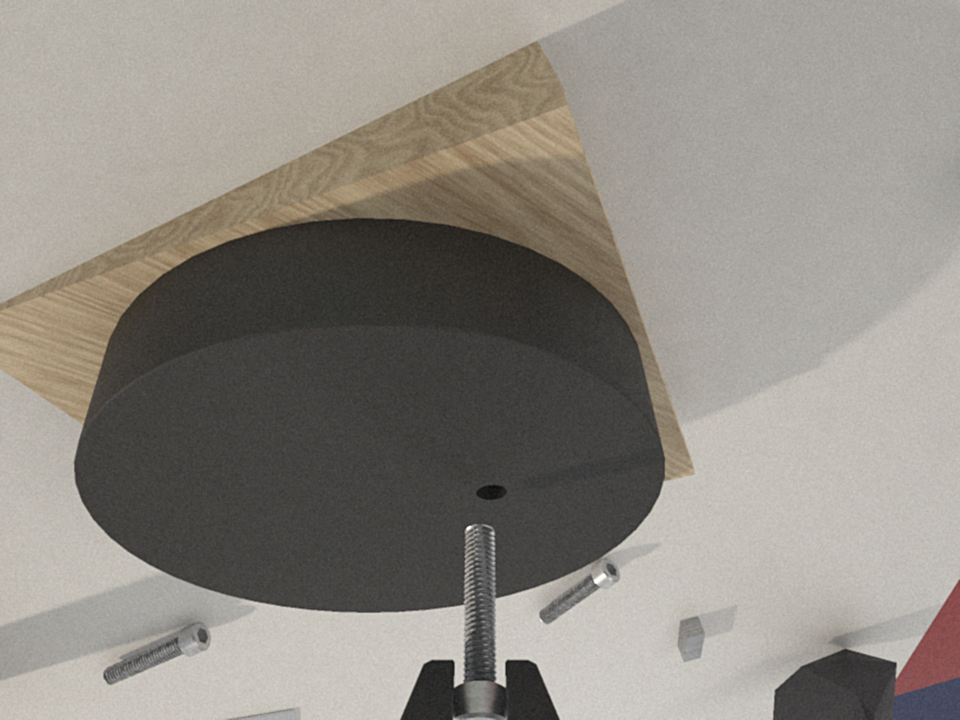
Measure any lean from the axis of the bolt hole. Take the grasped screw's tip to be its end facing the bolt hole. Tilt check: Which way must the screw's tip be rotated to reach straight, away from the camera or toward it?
The tip must be rotated 5.1° toward the camera.

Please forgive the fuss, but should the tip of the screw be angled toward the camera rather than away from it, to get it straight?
Yes

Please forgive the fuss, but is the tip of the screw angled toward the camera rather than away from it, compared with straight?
No

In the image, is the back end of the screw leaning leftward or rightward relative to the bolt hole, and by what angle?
Leftward, 3.2°

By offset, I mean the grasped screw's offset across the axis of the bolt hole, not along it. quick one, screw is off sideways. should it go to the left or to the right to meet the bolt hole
to the right
